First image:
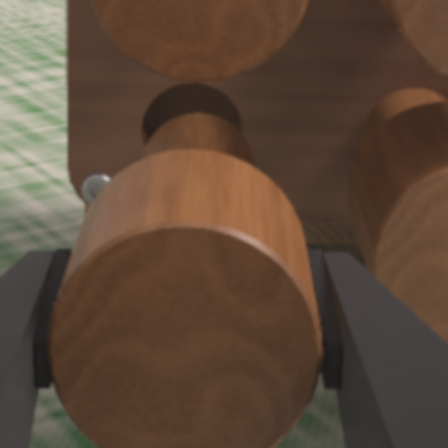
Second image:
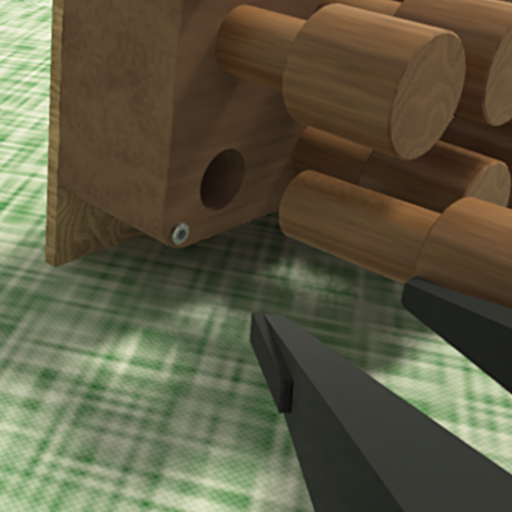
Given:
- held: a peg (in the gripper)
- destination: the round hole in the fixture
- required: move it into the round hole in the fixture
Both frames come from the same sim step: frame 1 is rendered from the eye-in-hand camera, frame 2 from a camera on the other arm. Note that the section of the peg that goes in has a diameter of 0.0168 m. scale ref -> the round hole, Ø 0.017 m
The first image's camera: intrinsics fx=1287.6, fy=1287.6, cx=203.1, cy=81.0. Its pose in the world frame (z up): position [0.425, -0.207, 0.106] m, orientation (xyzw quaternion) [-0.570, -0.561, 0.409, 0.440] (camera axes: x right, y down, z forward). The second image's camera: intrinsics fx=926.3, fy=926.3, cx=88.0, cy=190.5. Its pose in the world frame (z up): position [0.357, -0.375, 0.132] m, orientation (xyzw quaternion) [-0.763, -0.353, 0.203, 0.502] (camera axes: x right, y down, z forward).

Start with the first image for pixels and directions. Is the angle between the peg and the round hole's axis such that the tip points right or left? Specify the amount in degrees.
1° right
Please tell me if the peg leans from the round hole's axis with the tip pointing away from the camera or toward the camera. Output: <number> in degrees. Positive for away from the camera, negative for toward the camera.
4
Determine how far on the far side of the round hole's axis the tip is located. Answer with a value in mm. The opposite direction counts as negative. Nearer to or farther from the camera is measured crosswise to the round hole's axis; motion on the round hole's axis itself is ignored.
-2.3
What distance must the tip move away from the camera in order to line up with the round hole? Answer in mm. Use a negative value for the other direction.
2.3
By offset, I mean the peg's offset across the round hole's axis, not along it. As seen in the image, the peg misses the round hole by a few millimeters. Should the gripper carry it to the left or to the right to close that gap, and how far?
To the left, 0.9 mm
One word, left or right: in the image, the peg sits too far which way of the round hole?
right
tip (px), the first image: (198, 167)
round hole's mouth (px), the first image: (192, 131)
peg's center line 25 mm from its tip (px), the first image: (194, 221)
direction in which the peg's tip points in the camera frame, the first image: [0.02, -0.21, 0.98]
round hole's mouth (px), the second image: (222, 180)
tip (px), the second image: (301, 204)
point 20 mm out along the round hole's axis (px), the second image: (284, 207)
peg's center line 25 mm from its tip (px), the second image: (392, 237)
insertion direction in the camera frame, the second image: [-0.65, -0.34, 0.68]
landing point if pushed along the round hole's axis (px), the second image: (226, 170)
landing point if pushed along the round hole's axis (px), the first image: (197, 118)
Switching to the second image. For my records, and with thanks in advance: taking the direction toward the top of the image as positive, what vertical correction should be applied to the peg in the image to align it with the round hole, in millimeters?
-2.5 mm
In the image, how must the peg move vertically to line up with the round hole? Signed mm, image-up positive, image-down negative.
-2.5 mm
